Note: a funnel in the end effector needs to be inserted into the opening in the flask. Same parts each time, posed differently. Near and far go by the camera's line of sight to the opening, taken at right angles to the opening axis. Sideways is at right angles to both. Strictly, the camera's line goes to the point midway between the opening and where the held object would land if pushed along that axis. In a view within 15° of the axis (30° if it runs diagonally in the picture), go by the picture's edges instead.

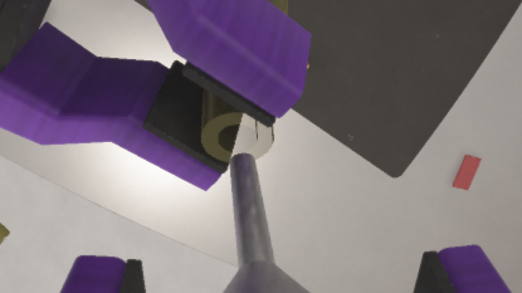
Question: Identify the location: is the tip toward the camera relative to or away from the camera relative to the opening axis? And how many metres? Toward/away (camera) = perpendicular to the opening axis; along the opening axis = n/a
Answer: 0.002 m toward

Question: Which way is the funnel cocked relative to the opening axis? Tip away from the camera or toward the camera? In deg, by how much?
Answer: 4° toward

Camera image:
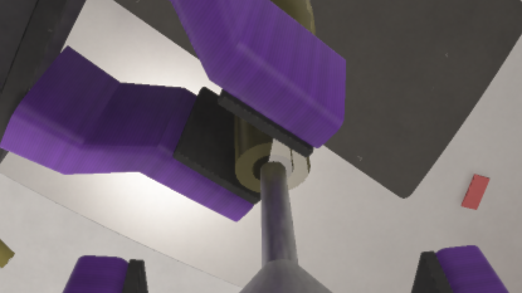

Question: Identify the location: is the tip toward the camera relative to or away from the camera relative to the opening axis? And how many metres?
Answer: 0.000 m

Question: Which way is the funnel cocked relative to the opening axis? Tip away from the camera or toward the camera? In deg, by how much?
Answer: 0°

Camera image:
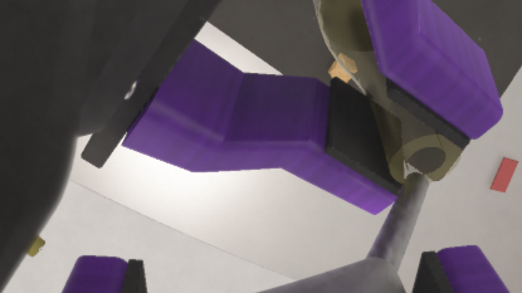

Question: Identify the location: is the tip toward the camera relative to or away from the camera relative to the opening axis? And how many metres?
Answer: 0.003 m away

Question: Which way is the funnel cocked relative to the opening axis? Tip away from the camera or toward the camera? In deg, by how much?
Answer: 17° away

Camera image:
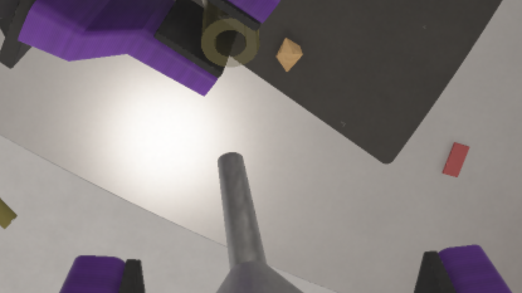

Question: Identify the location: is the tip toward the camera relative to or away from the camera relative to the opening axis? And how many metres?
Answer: 0.002 m toward

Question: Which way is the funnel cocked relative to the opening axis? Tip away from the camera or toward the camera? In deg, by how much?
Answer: 7° toward

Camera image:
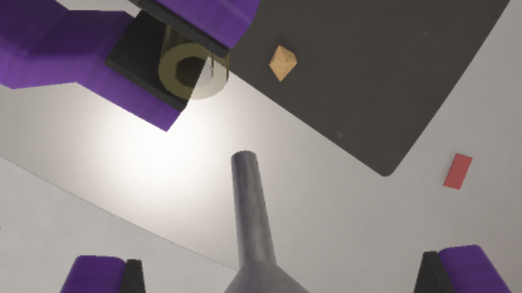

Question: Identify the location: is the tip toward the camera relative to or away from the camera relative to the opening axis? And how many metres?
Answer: 0.006 m away

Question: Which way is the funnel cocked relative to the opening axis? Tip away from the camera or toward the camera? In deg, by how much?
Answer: 8° toward

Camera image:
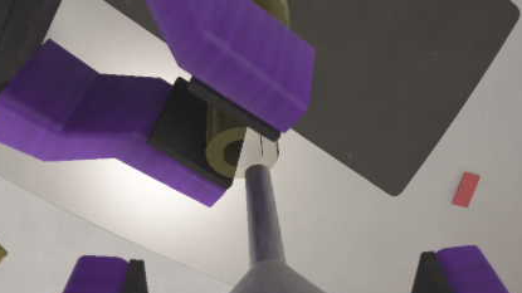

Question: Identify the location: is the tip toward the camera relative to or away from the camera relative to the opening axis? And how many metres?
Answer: 0.001 m away

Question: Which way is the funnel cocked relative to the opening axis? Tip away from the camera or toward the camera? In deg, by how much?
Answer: 1° away

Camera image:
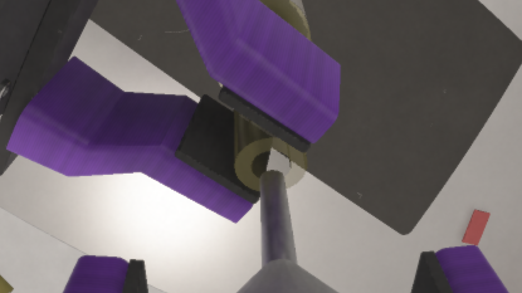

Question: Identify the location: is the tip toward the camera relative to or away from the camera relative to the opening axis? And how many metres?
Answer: 0.001 m away

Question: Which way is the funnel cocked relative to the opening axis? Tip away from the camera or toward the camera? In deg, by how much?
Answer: 0°

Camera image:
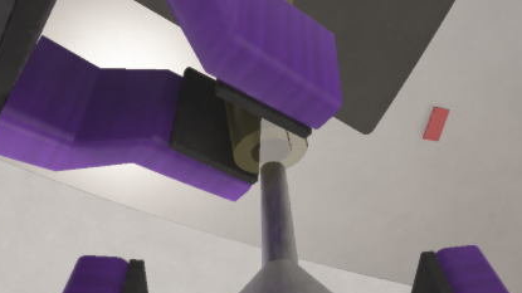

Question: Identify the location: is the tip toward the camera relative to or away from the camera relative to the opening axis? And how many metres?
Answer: 0.002 m away

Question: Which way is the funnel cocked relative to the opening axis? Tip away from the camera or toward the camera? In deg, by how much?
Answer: 8° away
